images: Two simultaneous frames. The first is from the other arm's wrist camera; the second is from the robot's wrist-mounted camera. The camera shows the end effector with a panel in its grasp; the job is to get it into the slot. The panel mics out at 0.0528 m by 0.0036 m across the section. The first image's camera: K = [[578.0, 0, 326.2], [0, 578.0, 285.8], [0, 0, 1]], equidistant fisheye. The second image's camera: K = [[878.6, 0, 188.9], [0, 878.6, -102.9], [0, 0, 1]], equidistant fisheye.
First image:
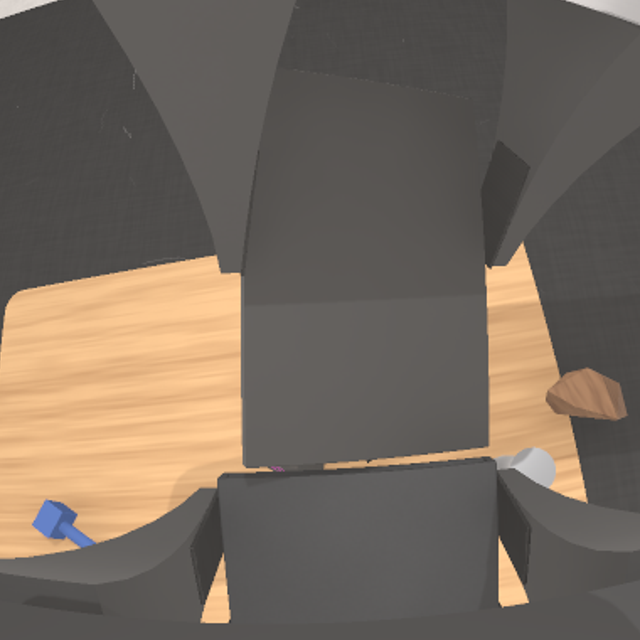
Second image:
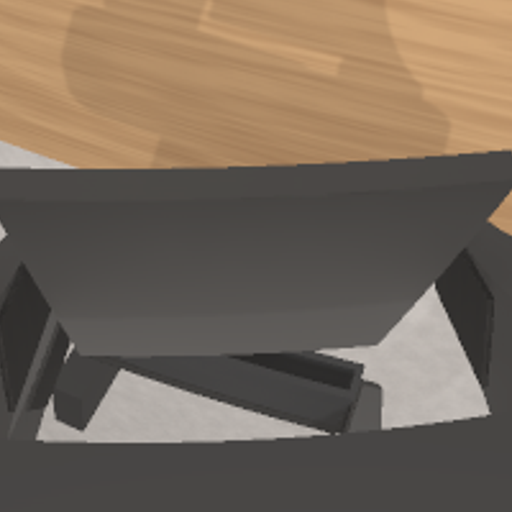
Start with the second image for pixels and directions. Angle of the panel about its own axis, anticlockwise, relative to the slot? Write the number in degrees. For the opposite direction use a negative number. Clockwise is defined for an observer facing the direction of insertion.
21

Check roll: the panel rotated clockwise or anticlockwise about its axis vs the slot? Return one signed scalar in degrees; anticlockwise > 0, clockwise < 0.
21

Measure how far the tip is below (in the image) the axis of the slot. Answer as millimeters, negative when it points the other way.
1.7

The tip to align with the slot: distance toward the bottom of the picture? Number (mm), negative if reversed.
-1.7

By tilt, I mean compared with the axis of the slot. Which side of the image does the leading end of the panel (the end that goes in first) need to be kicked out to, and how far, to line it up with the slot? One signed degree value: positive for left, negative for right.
-2°

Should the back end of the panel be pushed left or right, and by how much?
Left, 2°

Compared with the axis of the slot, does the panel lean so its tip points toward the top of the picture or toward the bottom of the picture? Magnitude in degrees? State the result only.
Up, 2°
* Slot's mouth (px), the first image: [356, 470]
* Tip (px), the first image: [374, 458]
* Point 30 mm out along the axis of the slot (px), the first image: [347, 323]
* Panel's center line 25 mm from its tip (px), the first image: [373, 334]
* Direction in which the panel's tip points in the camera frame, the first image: [0.01, 0.99, -0.11]
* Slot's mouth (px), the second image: [210, 340]
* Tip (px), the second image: [229, 345]
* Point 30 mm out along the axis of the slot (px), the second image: [206, 293]
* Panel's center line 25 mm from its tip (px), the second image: [235, 313]
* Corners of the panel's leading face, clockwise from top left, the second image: [81, 337], [374, 327], [376, 345], [80, 356]
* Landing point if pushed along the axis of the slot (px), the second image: [229, 348]
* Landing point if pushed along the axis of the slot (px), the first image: [375, 469]

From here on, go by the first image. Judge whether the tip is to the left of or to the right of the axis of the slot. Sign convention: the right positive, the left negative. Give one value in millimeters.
3.7

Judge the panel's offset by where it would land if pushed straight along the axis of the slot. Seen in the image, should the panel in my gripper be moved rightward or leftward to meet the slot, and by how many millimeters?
Leftward, 3.7 mm
